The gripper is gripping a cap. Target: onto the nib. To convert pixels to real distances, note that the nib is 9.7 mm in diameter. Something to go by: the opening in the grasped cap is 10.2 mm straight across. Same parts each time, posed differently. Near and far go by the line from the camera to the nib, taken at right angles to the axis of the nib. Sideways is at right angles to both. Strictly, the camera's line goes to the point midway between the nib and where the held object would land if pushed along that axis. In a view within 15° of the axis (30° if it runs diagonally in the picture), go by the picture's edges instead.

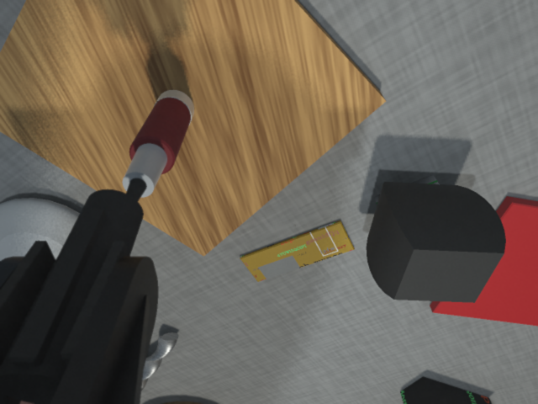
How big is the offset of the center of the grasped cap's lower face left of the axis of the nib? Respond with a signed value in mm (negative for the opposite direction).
+2.3

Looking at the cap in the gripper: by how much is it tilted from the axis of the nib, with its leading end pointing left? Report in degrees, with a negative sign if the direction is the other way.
+3

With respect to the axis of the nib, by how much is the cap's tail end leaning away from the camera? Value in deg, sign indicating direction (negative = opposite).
+6
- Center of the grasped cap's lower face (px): x=115, y=209
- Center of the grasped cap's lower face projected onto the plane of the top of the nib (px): x=122, y=197

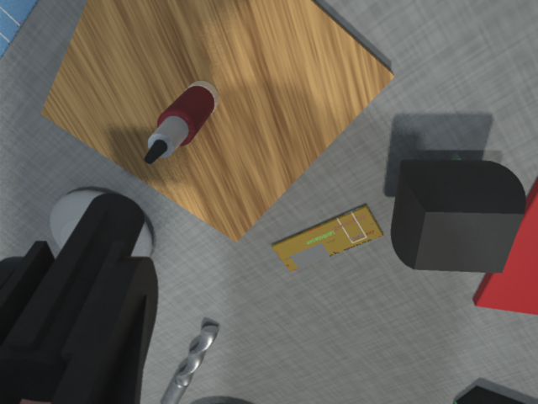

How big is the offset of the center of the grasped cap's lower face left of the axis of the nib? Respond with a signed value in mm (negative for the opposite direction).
-2.9

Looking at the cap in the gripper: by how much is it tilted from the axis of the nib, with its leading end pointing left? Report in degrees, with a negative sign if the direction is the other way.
+8
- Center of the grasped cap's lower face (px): x=117, y=214
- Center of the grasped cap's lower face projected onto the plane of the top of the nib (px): x=157, y=164

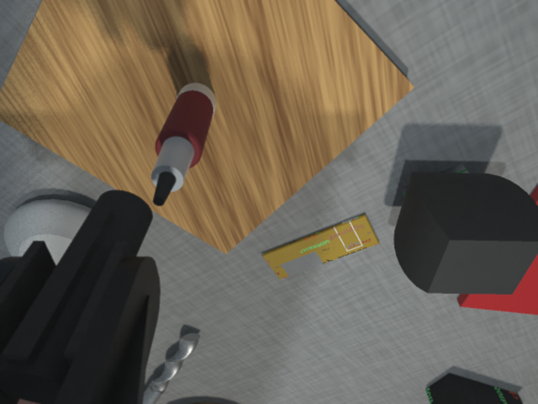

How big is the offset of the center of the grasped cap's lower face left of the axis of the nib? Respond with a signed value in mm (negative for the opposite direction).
+6.4

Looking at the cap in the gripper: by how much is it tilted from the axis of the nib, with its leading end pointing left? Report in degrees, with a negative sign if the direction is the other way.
-2

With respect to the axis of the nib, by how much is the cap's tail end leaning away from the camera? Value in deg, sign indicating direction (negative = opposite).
+7
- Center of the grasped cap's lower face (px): x=125, y=209
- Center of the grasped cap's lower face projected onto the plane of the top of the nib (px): x=129, y=202

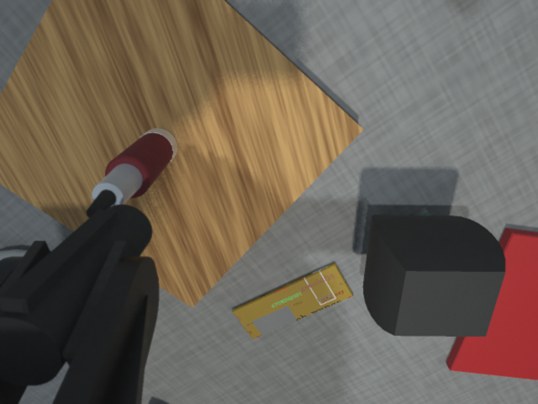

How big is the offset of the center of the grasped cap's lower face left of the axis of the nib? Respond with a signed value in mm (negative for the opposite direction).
-8.8

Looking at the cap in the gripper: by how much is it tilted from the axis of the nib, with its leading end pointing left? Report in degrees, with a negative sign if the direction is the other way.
-3
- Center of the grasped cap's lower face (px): x=126, y=228
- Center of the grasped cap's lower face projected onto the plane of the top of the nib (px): x=128, y=226

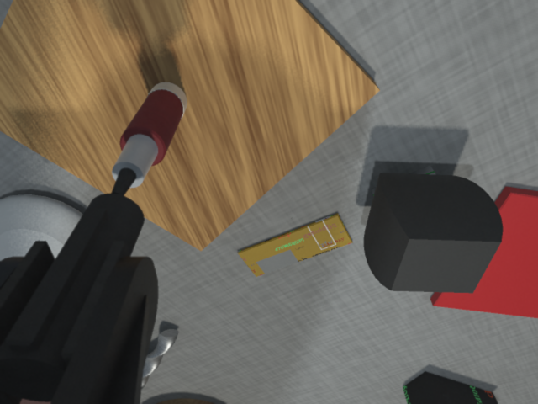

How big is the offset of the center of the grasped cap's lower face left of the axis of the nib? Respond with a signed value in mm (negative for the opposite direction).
-2.2

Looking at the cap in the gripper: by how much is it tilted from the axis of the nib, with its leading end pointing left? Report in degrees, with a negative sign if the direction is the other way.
0

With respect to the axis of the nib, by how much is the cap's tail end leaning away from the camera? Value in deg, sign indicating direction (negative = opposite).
0
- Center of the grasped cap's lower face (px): x=117, y=214
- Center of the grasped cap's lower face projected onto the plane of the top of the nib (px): x=124, y=200

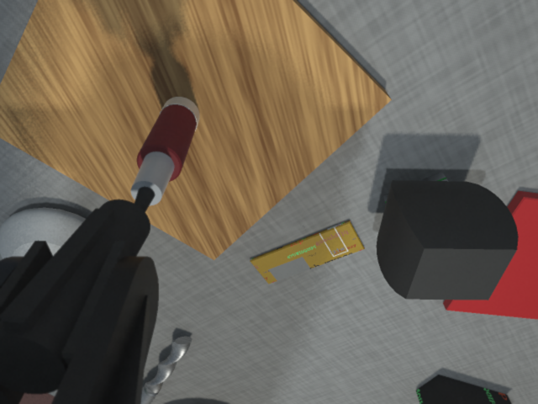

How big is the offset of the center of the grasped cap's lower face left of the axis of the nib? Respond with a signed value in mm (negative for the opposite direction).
+2.1

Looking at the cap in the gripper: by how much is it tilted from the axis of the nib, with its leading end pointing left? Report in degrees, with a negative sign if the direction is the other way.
-6

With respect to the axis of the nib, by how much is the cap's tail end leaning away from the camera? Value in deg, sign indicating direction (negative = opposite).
-6
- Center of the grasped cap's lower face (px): x=124, y=222
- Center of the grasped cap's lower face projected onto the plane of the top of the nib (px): x=129, y=212

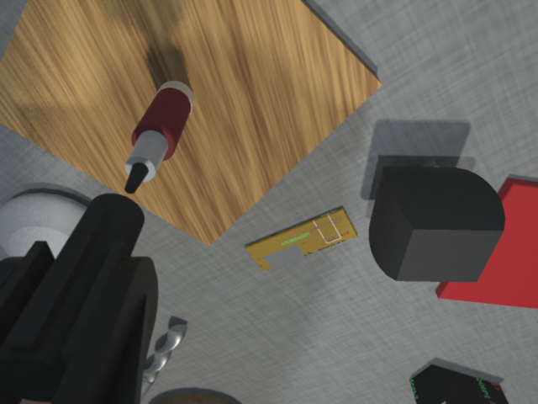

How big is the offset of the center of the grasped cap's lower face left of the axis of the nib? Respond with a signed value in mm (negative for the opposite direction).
0.0

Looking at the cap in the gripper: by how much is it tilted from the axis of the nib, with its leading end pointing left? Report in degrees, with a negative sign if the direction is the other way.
0

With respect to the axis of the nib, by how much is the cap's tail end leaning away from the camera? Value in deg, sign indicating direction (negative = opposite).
0
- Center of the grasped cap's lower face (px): x=117, y=214
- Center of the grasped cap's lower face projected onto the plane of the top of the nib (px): x=129, y=189

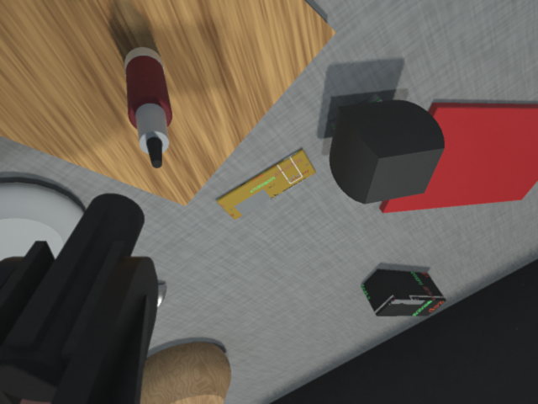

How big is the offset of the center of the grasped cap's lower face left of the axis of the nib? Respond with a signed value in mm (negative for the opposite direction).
+10.9

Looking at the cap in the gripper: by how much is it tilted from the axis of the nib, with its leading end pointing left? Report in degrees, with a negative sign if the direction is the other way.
-17

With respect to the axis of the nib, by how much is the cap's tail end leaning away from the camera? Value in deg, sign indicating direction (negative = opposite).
-6
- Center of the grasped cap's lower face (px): x=117, y=214
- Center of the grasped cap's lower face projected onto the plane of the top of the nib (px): x=116, y=168
